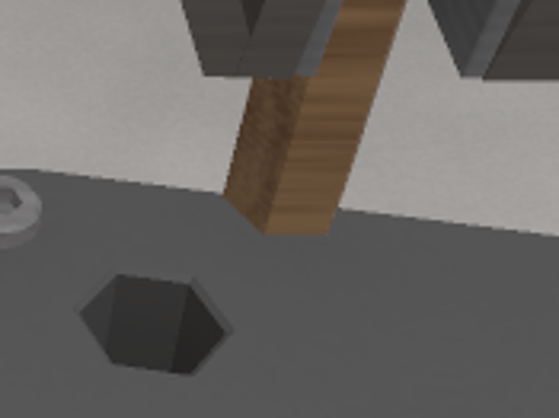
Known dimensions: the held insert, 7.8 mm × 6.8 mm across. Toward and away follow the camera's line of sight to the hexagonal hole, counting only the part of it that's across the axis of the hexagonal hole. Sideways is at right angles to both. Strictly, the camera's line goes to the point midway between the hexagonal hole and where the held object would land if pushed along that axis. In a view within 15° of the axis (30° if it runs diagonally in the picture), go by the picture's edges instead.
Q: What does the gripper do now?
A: Swing the held insert's tail end 4° further from the camera, pivoting on its tip. Twist it 11° clockwise, as seen from its tail end. Shift the held insert 6.0 mm to the left and 12.1 mm nearer to the camera. Then guide it straight in.
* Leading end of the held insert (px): (282, 196)
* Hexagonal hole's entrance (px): (152, 318)
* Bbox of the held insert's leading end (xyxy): [224, 159, 340, 235]
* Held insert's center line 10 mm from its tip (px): (315, 82)
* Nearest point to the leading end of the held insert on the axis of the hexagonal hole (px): (156, 298)
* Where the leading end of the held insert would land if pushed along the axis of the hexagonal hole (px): (277, 215)
